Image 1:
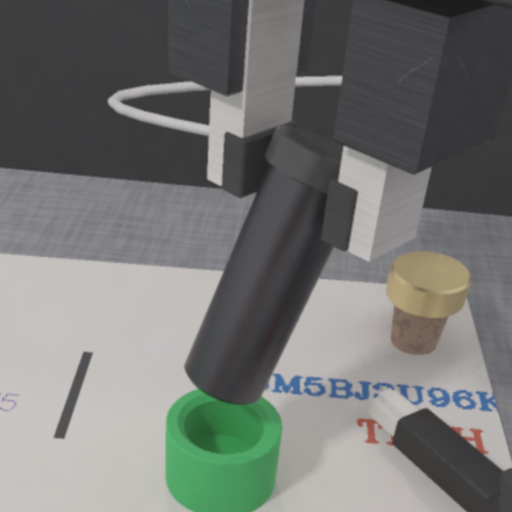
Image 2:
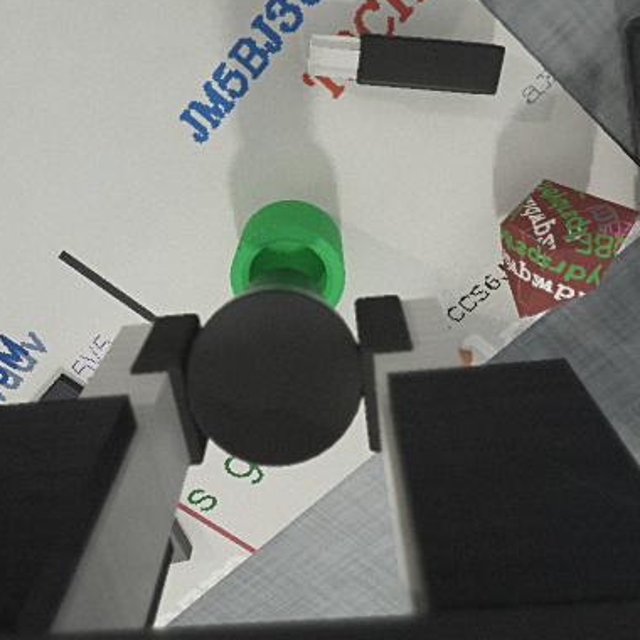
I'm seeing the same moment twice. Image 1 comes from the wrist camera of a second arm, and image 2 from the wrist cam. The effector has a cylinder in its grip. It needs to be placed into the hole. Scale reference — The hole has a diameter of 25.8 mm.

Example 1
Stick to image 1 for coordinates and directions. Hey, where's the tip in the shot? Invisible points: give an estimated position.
(221, 383)
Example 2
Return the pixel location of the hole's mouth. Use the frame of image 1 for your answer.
(224, 421)
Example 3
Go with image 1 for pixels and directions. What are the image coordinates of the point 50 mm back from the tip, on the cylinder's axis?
(288, 235)
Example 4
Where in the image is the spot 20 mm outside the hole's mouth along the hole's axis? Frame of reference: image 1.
(227, 372)
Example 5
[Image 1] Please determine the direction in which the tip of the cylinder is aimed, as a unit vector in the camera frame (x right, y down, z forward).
[-0.35, 0.81, 0.47]
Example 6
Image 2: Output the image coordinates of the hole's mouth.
(287, 280)
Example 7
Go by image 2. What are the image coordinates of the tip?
(282, 310)
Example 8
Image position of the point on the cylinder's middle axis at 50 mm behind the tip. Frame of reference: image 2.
(279, 346)
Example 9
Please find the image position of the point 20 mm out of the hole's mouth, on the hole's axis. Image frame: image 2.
(283, 311)
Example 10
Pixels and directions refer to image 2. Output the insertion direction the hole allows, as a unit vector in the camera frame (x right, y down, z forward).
[0.03, -0.39, 0.92]
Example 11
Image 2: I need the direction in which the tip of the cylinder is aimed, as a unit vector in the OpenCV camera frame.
[-0.02, -0.02, 1.00]
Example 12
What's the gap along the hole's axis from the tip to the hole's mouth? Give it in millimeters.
16.1 mm
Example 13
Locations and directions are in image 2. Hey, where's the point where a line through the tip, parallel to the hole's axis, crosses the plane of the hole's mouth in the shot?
(286, 284)
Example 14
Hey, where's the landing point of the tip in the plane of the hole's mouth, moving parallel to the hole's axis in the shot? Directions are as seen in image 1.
(218, 422)
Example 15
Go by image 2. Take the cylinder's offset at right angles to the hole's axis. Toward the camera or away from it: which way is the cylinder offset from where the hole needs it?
Away
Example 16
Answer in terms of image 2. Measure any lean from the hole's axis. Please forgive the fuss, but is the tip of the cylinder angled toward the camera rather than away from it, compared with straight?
No
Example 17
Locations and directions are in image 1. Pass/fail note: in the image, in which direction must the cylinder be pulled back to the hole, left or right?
Right
